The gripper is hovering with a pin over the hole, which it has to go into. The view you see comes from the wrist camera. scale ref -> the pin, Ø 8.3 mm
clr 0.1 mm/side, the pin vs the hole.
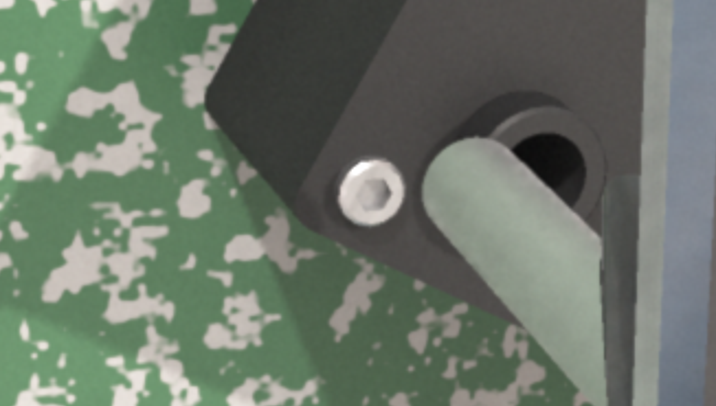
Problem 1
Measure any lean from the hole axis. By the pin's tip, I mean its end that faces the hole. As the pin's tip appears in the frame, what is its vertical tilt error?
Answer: Tip tilted up

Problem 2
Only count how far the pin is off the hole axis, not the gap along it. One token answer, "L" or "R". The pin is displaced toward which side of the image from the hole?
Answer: L

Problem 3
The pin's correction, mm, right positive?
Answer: 10.5 mm

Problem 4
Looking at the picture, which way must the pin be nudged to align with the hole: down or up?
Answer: Down
